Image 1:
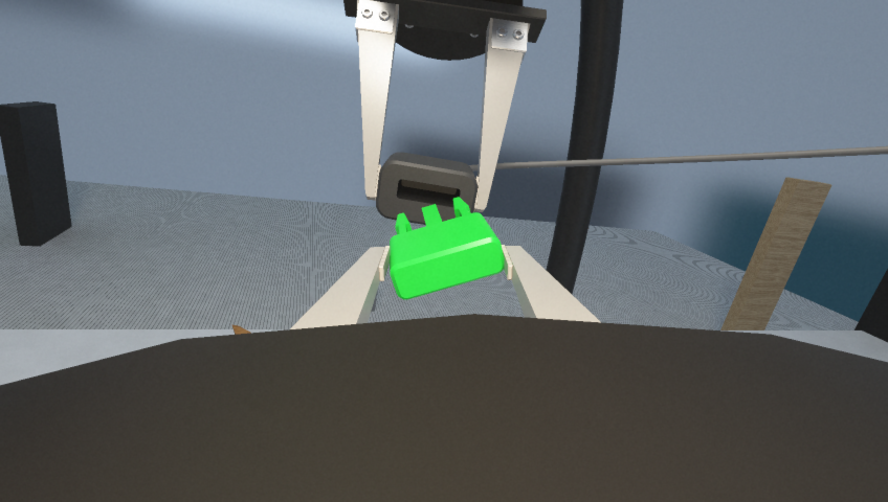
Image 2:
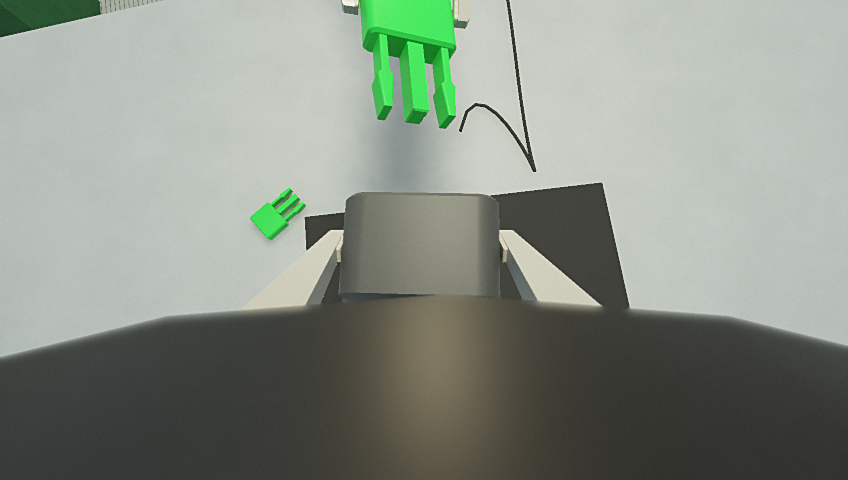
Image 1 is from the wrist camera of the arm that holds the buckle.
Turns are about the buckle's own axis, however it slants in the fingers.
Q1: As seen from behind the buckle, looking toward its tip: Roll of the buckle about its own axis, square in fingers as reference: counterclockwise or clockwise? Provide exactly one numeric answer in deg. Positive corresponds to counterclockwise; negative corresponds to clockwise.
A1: 14
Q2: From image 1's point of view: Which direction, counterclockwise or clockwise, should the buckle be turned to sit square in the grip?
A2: clockwise
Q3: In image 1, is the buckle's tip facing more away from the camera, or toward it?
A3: away
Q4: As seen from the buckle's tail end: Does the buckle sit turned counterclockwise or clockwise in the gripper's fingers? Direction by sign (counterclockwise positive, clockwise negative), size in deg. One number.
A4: 14
